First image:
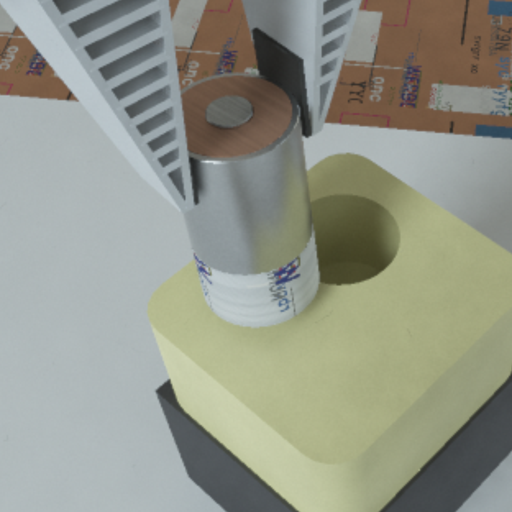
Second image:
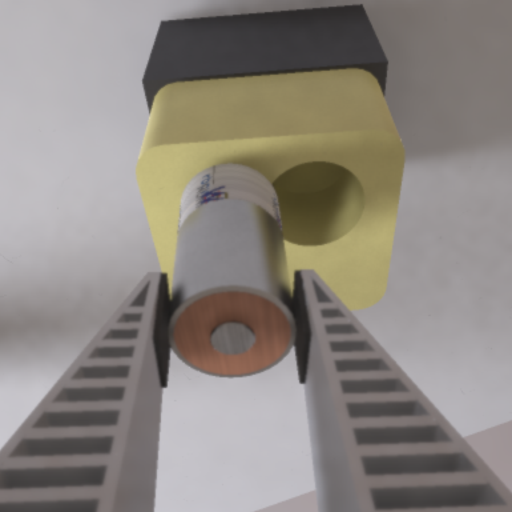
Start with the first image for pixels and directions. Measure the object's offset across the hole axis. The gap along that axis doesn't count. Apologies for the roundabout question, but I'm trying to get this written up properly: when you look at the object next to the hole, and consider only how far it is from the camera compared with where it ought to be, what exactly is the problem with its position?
It's too close to the camera
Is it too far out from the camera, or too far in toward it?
Too far in toward the camera, 15 mm.
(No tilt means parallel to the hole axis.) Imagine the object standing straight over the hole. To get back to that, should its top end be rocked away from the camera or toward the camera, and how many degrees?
Toward the camera, 4 degrees.
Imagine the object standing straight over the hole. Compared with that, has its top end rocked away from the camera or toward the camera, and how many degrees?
Away from the camera, 4 degrees.
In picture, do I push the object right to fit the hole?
Yes
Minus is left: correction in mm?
25 mm
